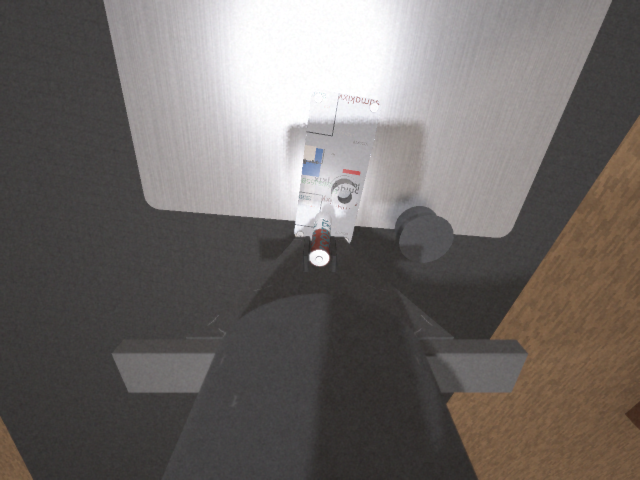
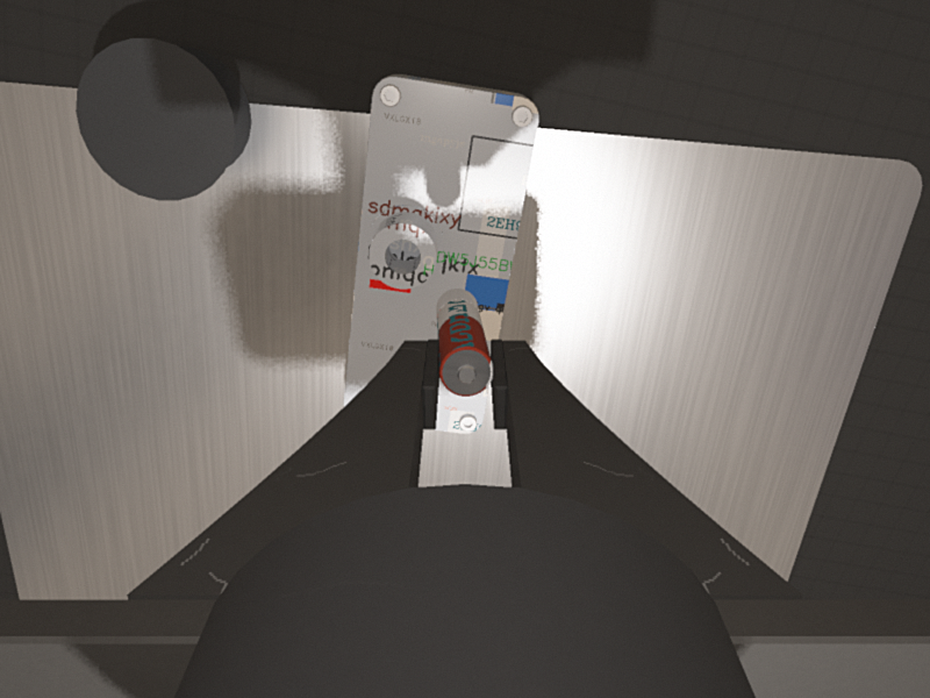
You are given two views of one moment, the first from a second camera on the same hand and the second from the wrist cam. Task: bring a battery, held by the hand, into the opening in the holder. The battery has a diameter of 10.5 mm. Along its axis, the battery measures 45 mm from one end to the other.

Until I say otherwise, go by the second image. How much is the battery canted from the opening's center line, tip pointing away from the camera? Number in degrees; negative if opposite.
4
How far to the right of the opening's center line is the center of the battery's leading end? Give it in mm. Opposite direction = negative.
16.5
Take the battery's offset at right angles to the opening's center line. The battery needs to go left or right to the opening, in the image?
Left
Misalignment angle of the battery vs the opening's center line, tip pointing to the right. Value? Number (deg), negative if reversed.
-2
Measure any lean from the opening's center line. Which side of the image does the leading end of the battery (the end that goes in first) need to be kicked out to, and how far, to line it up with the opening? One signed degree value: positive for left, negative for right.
-2°
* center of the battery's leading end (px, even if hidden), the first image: [323, 218]
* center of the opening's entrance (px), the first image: [344, 196]
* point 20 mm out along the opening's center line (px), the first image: [346, 205]
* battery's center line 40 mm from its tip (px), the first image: [319, 253]
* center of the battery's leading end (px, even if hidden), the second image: [457, 308]
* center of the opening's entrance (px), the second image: [402, 256]
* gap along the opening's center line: 44.7 mm
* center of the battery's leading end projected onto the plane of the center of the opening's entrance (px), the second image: [456, 257]
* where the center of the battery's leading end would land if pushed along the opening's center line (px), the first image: [323, 196]
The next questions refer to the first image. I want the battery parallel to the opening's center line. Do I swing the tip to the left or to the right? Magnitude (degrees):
left, 3°
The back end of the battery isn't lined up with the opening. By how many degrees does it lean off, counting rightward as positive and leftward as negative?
-3°
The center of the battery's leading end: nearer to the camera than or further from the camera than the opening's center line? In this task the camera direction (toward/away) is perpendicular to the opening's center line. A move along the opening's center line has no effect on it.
nearer
